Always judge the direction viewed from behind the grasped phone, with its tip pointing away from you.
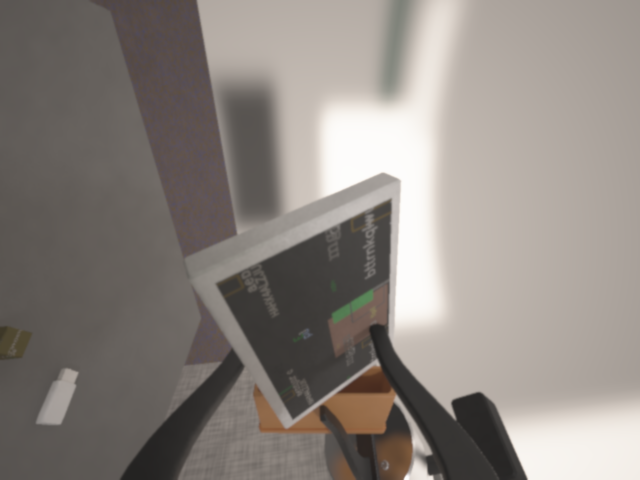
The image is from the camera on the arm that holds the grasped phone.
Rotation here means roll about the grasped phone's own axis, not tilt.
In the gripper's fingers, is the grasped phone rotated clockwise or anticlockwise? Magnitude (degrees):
31° anticlockwise
